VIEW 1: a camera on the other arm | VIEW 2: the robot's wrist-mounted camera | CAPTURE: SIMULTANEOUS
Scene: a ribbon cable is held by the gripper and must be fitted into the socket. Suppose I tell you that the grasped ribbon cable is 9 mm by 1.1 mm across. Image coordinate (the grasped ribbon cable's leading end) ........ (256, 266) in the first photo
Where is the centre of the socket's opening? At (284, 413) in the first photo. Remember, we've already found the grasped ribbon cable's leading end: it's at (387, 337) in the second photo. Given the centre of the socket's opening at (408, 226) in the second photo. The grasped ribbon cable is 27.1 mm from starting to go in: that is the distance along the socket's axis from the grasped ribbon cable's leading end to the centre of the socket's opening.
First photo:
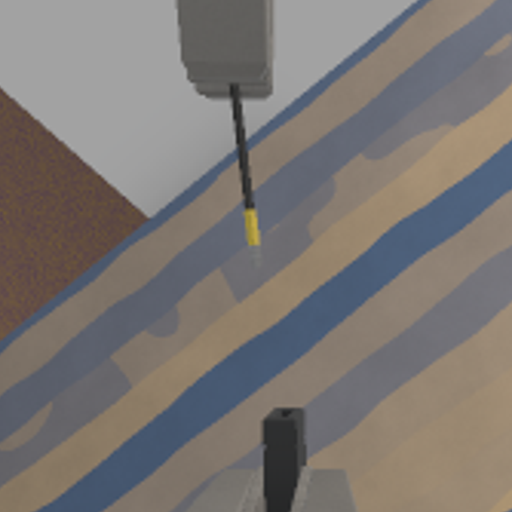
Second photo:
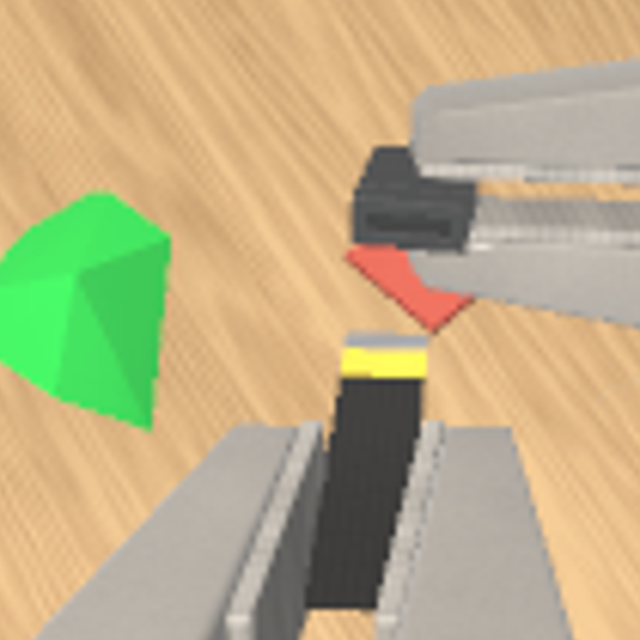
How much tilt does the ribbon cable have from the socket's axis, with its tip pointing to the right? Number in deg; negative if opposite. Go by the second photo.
-5.0
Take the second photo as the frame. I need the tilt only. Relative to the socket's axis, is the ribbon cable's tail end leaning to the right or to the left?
right
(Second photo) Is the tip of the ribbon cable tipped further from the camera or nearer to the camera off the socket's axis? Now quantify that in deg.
3.6° nearer
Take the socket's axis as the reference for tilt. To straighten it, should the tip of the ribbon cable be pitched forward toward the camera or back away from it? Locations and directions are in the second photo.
The tip should be pitched back away from the camera.
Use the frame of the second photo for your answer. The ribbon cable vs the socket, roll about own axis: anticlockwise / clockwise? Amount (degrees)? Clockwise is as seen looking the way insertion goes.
2.4° anticlockwise
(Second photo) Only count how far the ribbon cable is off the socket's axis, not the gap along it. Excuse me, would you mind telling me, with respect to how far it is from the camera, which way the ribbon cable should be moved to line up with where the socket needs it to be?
Nearer the camera
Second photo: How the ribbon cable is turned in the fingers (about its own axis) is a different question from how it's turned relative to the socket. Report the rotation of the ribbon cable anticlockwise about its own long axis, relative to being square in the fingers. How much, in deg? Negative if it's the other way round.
-3.4
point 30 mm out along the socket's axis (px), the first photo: (279, 250)
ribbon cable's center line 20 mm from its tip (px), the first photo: (242, 152)
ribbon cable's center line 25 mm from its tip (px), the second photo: (374, 448)
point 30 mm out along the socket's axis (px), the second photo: (378, 311)
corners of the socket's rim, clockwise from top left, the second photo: (368, 214), (449, 222), (448, 237), (367, 230)
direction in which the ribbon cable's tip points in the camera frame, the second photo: [-0.05, -0.46, 0.89]
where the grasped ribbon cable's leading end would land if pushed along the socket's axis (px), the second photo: (413, 258)
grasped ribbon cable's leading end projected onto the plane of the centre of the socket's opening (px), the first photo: (261, 413)
